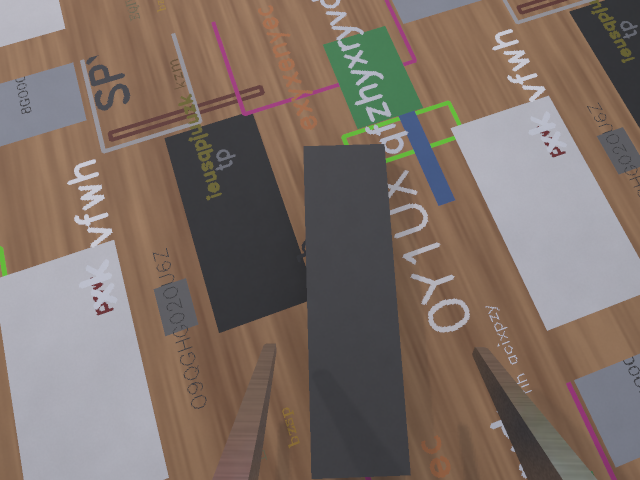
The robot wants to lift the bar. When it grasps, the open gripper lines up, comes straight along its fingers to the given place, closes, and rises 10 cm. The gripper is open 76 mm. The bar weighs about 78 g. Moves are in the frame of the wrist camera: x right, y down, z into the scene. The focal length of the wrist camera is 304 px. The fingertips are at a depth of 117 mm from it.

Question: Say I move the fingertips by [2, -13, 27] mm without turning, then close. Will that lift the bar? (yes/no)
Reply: yes

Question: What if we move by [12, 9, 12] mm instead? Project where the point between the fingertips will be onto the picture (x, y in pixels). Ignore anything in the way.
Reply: [398, 359]

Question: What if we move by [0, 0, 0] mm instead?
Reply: [375, 348]

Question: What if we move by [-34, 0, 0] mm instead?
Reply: [285, 348]

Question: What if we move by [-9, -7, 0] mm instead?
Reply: [352, 330]
